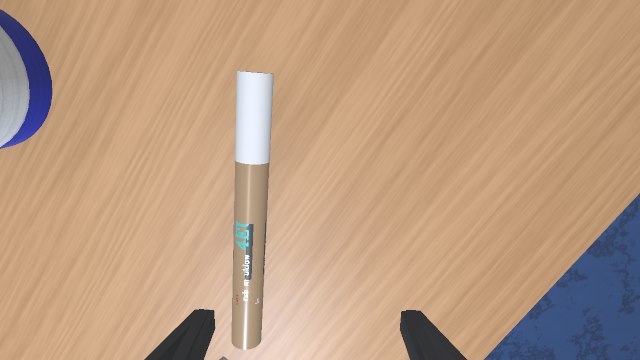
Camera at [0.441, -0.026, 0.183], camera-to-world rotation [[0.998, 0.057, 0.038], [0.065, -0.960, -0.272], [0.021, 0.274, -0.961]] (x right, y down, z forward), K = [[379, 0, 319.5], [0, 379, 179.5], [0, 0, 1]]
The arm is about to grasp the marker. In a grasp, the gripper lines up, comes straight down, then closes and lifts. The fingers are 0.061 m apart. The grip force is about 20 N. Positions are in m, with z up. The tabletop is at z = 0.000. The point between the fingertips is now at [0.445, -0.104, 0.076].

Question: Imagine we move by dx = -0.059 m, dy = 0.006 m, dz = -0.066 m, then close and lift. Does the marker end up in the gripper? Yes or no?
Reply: No

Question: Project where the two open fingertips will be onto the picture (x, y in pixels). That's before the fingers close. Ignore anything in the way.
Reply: [125, 216] and [251, 217]

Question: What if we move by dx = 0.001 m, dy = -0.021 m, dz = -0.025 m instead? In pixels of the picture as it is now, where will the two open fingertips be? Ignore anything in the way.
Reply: [232, 325] and [381, 326]

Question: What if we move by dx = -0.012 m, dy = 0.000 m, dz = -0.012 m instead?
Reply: [190, 295] and [360, 296]
